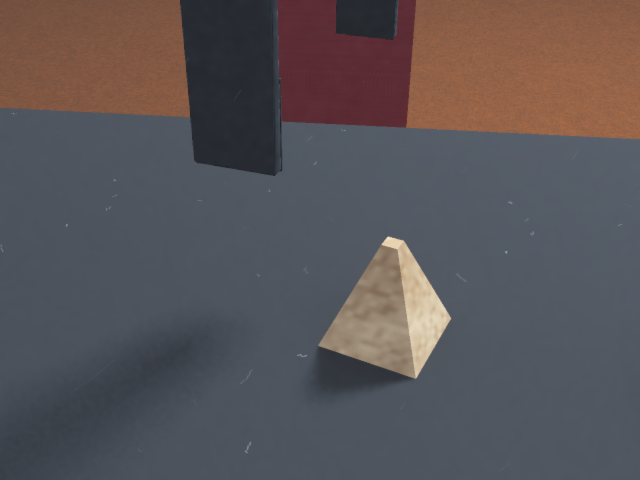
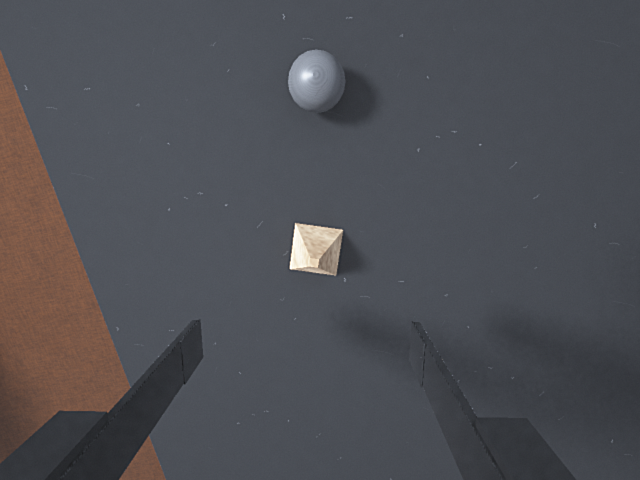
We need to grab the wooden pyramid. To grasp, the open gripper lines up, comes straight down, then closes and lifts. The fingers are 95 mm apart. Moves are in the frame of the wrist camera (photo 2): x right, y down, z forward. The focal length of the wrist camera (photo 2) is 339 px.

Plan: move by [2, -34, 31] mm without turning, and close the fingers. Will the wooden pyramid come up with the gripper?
No

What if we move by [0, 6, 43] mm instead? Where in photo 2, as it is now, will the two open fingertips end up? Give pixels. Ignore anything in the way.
[227, 327] and [390, 329]

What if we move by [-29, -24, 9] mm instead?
[149, 284] and [345, 285]

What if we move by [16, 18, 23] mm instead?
[247, 359] and [428, 362]

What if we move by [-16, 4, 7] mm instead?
[174, 341] and [372, 343]
